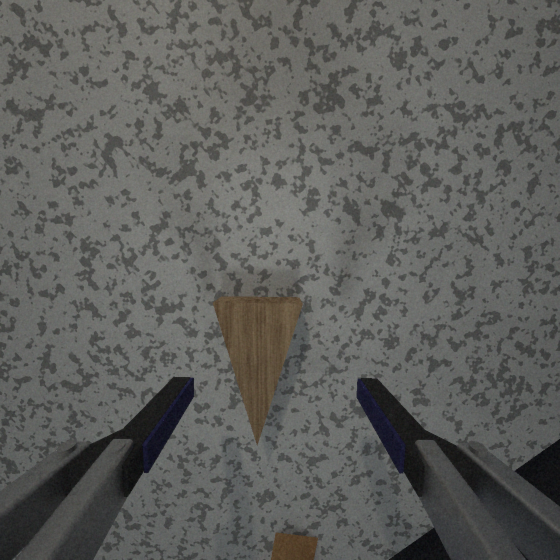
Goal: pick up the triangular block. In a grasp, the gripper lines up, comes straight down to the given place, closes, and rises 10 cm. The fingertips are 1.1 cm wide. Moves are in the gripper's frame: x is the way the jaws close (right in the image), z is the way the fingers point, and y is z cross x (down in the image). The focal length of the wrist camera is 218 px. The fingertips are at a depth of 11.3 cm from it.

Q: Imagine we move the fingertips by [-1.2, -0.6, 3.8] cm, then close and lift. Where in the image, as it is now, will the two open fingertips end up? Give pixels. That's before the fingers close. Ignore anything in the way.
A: [197, 344] and [319, 346]

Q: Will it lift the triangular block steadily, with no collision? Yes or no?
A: Yes

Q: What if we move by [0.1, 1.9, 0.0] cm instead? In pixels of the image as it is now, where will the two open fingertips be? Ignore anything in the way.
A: [197, 420] and [357, 421]

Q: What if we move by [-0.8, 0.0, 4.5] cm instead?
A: [206, 349] and [322, 350]

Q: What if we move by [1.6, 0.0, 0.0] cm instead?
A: [226, 387] and [388, 388]

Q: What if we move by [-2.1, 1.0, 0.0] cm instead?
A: [154, 404] and [316, 405]
